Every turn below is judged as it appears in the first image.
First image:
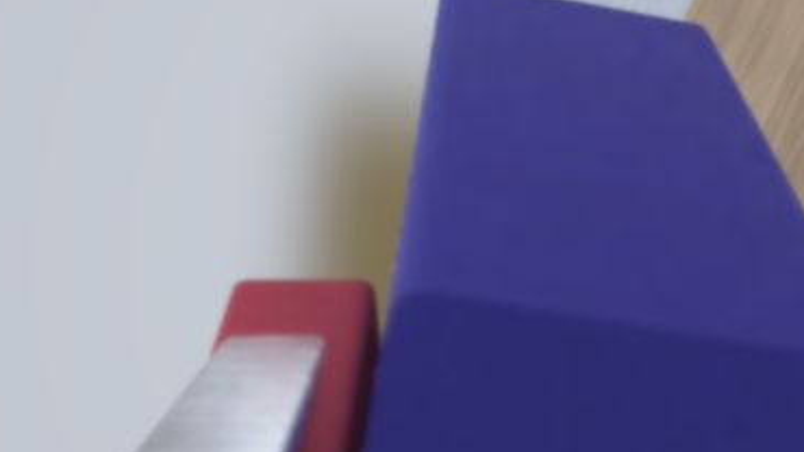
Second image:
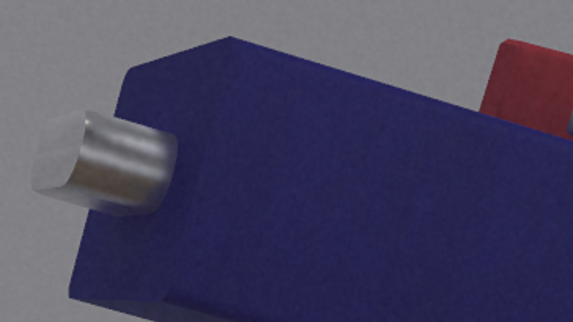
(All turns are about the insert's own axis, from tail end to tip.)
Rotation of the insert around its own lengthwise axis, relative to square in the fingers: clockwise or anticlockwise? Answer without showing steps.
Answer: Clockwise
